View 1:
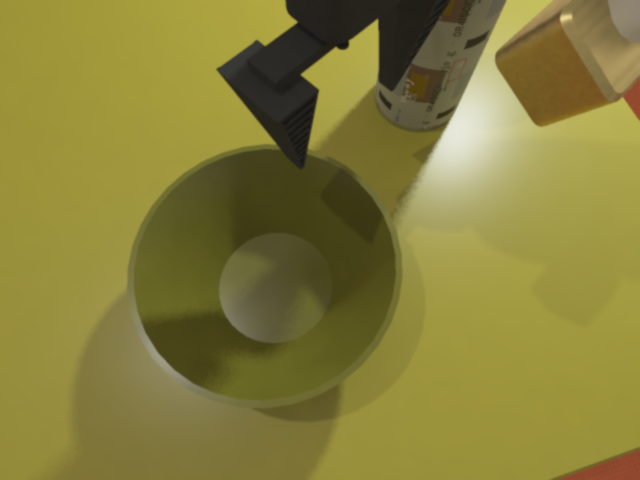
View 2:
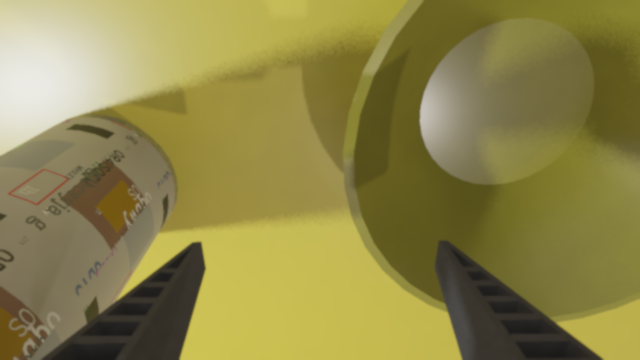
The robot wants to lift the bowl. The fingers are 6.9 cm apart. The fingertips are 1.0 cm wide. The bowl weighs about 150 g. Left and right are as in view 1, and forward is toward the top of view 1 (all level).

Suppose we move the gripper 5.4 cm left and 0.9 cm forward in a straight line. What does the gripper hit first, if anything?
Nothing
